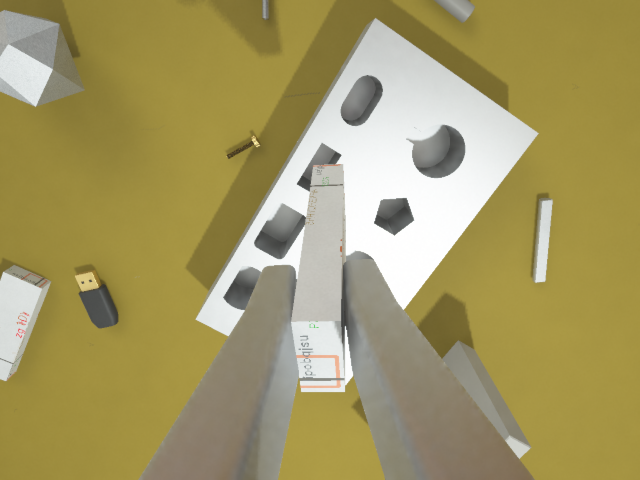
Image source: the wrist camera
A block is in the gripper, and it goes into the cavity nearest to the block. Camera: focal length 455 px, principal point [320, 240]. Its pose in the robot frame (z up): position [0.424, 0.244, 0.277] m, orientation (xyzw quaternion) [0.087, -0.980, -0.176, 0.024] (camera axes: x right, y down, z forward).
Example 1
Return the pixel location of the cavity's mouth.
[318, 169]
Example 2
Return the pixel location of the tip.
[330, 193]
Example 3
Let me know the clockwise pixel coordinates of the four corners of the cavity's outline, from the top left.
[321, 142], [341, 154], [316, 195], [296, 184]
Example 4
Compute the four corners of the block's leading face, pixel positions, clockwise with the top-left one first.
[313, 165], [343, 163], [345, 220], [318, 221]
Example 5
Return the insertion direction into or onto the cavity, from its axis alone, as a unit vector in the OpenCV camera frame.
[-0.02, -0.35, 0.94]
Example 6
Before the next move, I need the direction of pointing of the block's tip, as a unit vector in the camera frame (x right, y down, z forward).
[0.05, -0.57, 0.82]
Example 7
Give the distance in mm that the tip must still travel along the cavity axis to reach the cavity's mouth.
Unclear from nearly end-on: probably 50 to 75 mm. A side view would settle it.
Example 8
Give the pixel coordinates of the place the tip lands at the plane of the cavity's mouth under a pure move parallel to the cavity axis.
[325, 160]
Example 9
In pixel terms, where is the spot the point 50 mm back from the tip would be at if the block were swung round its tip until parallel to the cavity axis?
[337, 238]
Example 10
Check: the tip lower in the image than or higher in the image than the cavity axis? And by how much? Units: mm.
higher, 5 mm
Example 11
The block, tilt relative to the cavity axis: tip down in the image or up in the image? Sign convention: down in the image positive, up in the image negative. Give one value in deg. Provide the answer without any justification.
-14
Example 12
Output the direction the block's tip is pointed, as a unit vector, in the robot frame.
[-0.02, -0.25, -0.97]
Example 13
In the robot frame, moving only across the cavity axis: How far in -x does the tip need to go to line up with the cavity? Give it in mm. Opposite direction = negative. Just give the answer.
-2
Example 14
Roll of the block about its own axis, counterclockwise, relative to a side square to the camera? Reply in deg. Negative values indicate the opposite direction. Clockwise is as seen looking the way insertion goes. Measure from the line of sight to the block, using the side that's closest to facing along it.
7
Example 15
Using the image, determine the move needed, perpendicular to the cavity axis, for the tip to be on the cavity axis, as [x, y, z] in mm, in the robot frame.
[2.5, 5.3, 0.0]
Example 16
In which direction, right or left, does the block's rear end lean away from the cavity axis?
left
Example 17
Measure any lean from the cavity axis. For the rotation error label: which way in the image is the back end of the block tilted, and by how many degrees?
Left, 4°
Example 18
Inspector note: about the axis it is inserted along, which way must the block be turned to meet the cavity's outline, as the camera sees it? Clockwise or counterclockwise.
clockwise
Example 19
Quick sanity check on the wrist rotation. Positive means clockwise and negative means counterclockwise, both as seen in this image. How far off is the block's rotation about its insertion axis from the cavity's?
-36°
